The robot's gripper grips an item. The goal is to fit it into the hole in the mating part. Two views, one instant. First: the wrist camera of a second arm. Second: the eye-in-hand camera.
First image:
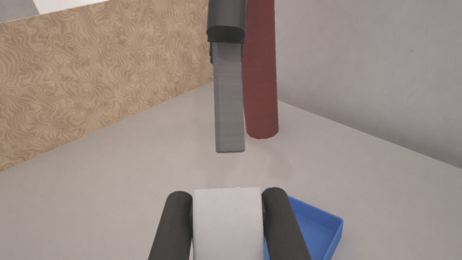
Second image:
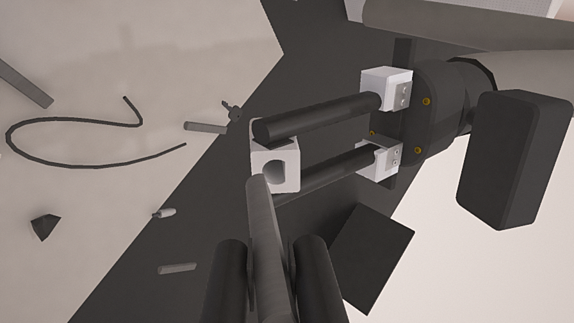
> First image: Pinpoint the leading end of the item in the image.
(230, 152)
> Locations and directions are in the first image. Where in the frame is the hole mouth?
(226, 188)
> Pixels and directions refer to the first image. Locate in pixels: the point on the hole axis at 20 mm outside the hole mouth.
(225, 137)
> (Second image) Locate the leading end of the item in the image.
(259, 185)
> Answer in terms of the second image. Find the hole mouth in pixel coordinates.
(276, 172)
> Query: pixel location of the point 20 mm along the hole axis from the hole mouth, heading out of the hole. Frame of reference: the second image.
(278, 193)
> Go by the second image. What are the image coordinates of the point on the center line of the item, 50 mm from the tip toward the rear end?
(272, 263)
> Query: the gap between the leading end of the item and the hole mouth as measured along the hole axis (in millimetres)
15.0 mm
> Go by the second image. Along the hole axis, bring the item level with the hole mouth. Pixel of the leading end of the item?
(259, 169)
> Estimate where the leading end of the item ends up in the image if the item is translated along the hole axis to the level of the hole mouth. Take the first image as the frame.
(231, 188)
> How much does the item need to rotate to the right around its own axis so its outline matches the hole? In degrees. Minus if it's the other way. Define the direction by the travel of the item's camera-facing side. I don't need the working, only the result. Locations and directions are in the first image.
-15.7
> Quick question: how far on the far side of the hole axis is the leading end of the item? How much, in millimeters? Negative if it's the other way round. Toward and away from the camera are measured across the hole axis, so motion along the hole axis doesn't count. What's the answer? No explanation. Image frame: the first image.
8.1
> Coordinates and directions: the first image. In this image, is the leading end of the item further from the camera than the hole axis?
yes
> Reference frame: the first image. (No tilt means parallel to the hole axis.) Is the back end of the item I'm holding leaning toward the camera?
Yes.
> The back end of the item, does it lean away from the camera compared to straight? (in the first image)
No
